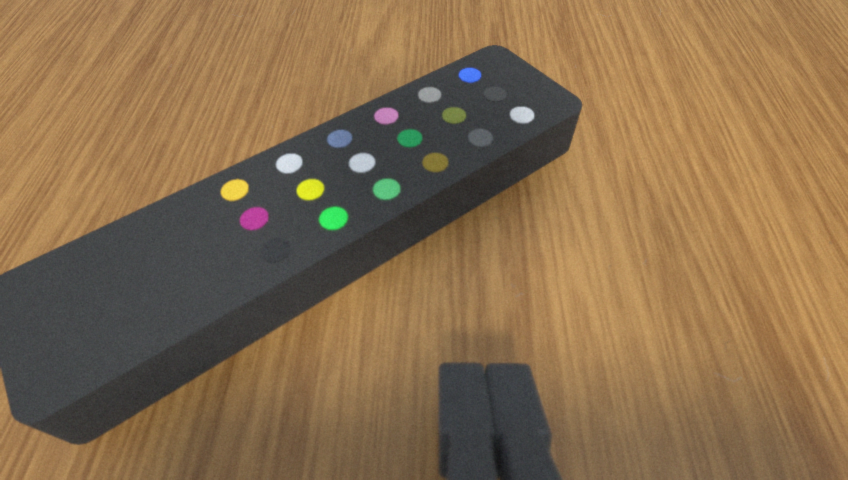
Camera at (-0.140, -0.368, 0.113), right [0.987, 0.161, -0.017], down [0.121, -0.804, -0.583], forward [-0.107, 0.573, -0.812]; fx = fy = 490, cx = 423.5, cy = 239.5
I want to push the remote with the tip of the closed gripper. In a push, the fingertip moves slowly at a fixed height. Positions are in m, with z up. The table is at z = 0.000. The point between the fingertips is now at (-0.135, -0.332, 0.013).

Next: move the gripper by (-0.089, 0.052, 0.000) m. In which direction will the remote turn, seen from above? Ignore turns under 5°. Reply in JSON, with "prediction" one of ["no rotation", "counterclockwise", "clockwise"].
{"prediction": "clockwise"}

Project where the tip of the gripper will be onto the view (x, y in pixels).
(190, 162)

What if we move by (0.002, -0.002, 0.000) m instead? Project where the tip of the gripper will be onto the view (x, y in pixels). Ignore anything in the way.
(494, 393)
